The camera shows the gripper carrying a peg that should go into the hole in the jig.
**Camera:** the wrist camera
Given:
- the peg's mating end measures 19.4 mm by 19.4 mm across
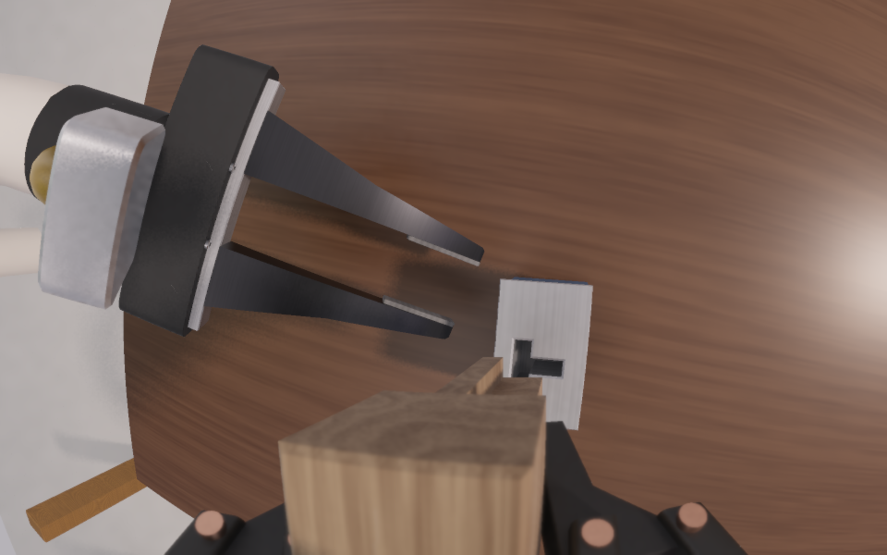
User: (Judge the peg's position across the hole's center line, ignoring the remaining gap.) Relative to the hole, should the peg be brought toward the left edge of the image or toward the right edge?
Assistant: It should be brought toward the right edge.
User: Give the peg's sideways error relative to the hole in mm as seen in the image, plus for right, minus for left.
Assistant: -6.3 mm
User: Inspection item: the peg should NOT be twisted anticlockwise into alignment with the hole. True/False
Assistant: True
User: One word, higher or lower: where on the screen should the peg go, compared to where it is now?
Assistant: higher
